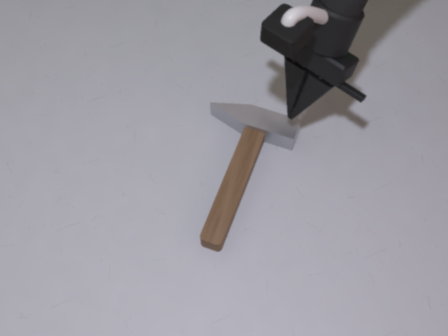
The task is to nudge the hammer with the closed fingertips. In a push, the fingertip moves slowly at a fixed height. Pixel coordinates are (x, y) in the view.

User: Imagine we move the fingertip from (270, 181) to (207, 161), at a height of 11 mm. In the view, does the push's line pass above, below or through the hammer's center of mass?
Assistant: Below it

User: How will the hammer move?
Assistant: It slides, and turns clockwise by about 45° (seen from above).
